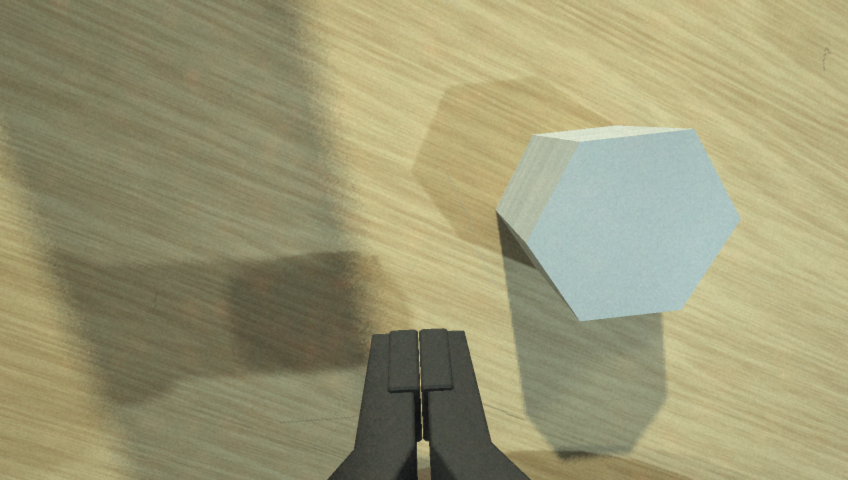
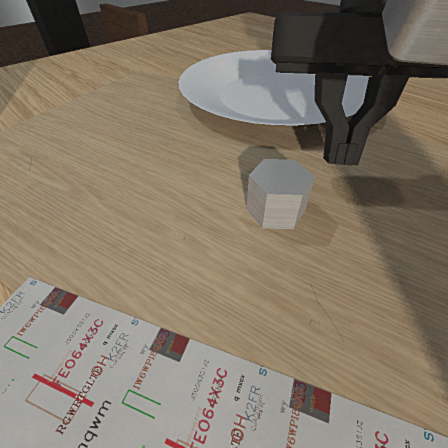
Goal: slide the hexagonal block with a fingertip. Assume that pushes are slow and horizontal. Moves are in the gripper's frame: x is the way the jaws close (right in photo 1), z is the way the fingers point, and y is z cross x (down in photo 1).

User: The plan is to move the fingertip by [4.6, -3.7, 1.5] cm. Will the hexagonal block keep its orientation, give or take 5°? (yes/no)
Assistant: no

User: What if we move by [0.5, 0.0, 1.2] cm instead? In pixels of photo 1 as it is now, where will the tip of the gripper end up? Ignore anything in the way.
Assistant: [435, 322]

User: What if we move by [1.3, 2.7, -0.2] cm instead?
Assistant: [465, 418]

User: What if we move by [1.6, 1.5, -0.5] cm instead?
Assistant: [481, 407]
